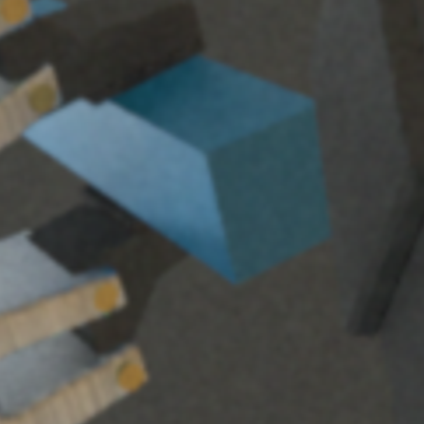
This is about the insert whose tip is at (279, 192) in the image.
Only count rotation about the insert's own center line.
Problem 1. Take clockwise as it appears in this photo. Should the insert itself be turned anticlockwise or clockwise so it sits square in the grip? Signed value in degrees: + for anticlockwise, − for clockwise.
+4.0
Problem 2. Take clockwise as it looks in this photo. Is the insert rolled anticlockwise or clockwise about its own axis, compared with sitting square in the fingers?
Clockwise
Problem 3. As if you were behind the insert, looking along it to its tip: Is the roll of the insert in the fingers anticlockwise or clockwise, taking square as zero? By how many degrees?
Anticlockwise, 4.0 degrees
